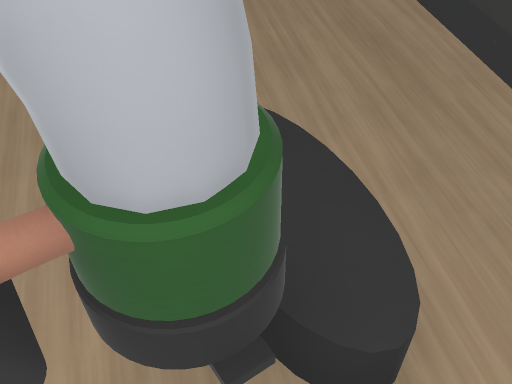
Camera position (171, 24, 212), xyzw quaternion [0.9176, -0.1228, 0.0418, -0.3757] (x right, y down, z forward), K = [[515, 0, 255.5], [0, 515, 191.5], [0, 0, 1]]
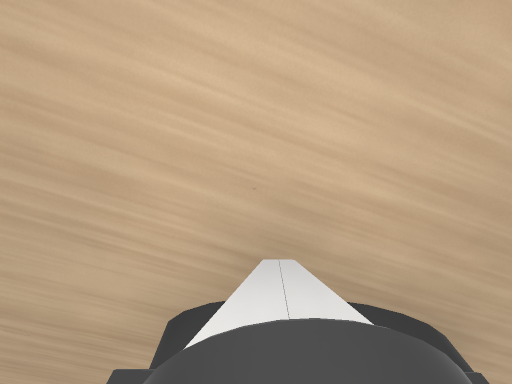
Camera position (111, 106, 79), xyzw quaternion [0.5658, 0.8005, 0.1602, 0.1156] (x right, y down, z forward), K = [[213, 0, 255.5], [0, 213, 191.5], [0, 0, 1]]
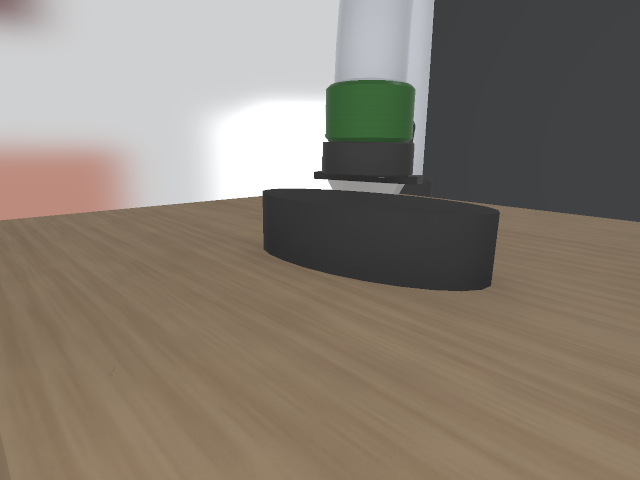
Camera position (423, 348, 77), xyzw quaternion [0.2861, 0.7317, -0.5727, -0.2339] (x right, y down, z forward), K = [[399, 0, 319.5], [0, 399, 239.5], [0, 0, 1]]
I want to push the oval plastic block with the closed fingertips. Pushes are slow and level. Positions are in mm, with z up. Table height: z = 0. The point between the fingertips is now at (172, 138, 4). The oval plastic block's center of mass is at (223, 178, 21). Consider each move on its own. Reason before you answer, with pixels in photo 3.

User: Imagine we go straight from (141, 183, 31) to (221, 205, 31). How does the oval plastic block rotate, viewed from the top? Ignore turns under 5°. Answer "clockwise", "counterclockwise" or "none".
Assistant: Center of mass: (362, 230)
Path: (435, 204) to (397, 220)
Looking along the push, its line passes 26 mm left of the center of mass.
Pushing on the left turns it clockwise.
Answer: clockwise

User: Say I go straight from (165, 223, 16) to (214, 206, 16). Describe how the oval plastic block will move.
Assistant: Center of mass: (362, 230)
Path: (466, 236) to (404, 242)
Looking along the push, its line passes 24 mm left of the center of mass.
Pushing on the left turns it clockwise.
Answer: It slides, and turns clockwise by about 15° (seen from above).

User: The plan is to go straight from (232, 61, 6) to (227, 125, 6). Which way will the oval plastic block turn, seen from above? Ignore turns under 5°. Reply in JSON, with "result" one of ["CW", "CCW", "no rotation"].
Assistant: Center of mass: (362, 230)
Path: (251, 226) to (305, 238)
The line of the push goes through the center of mass.
That leaves almost no lever to turn it.
Answer: {"result": "no rotation"}
